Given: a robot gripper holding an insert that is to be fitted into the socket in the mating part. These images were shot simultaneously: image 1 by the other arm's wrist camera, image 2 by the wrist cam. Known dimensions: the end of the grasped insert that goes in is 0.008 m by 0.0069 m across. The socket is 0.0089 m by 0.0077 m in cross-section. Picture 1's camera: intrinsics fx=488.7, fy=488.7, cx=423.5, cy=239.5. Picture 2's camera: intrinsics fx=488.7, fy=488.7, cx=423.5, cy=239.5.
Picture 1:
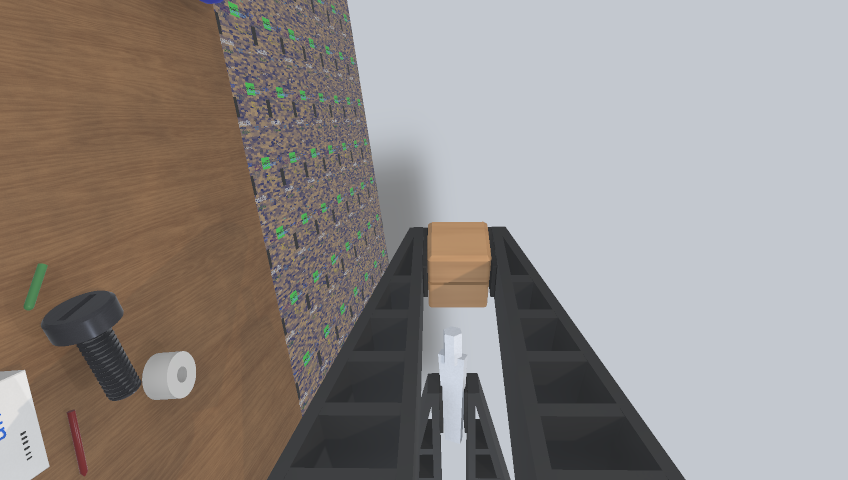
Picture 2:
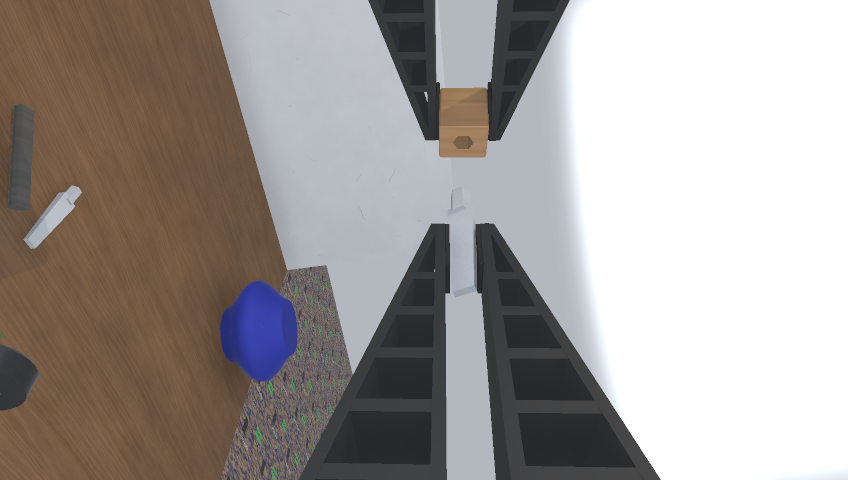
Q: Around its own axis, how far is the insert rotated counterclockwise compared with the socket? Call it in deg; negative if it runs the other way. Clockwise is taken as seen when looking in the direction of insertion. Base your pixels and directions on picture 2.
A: +23

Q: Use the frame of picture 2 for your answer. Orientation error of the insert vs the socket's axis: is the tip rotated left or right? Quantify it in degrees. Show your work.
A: Tip at (460, 194)
50 mm back along its center line: (464, 280)
If it were straight, that would be at (460, 313)
The difference has a component of 3.5 px right
At about 3.11 px/mm, that's 3.5 / 3.11 = 1.1 mm
Its tail end leans asin(1.1 / 50) = 1° that way, so its tip points left
=> Left, 1°

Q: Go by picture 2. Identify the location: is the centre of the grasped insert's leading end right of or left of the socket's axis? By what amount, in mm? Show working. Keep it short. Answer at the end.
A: Tip at (460, 194), socket at (463, 143)
Gap along the axis ≈ 26.3 mm
Pushed straight in, it lands at (460, 144)
Its miss has a component of 3.0 px left
Scale that way ≈ 2.4 px/mm
Offset = 3.0 / 2.4 = 1.2 mm
=> Left, 1.2 mm

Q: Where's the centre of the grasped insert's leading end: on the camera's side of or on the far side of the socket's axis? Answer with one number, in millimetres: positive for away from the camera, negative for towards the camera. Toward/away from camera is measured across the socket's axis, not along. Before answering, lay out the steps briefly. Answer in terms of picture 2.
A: Picture 2: tip at (460, 194), socket at (463, 143)
Picture 1: tip at (452, 331), socket at (457, 287)
Let g be the gap along the axis, d the offset away from picture 2's camera, and s the offset to the right in picture 2
s ≈ -1.3 mm
In picture 2 it looks 19.7 mm out along the axis: 0.73 g + 0.68 d = 19.7
In picture 1 it looks 17.2 mm out along the axis: 0.67 g - 0.74 d - 0.02 s = 17.2
Solving: g = 26.4 mm, d = 0.7 mm
=> +0.7

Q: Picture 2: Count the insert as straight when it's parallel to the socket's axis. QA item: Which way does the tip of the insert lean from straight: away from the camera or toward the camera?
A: The tip leans 21° away from the camera.
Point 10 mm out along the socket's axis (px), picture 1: (456, 305)
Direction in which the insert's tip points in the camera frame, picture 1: [-0.03, -0.93, -0.36]
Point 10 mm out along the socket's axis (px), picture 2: (463, 161)
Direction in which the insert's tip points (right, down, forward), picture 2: [0.04, -0.61, 0.80]
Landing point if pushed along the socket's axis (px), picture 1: (453, 286)
